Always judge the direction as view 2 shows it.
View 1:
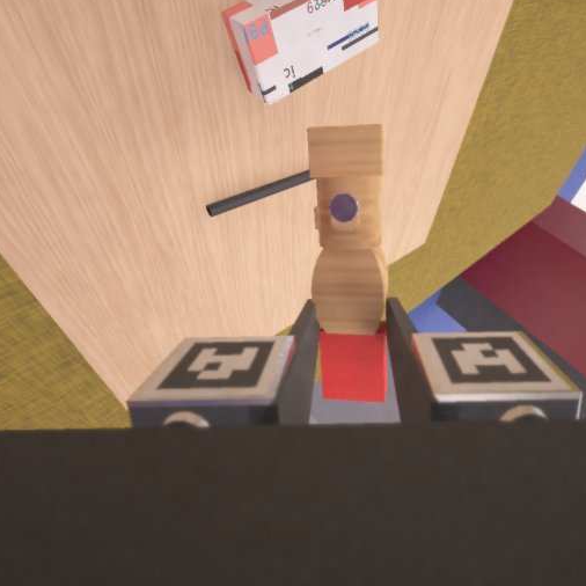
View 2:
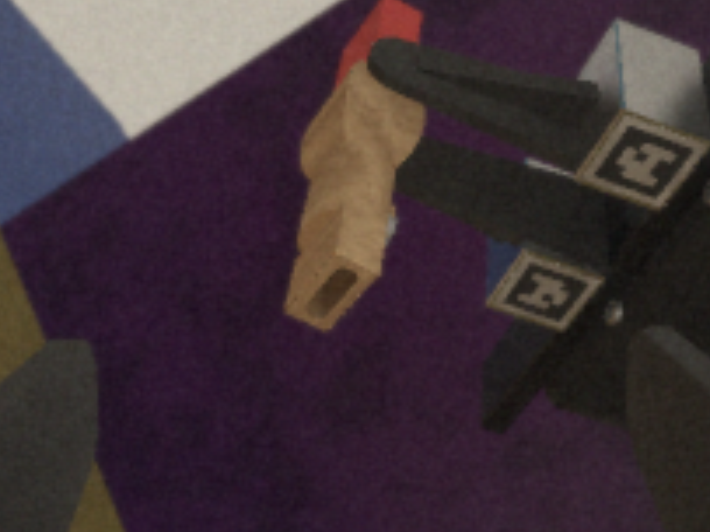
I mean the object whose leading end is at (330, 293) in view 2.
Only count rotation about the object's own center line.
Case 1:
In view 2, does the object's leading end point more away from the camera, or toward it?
toward

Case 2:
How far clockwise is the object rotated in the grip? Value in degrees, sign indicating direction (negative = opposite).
9.5
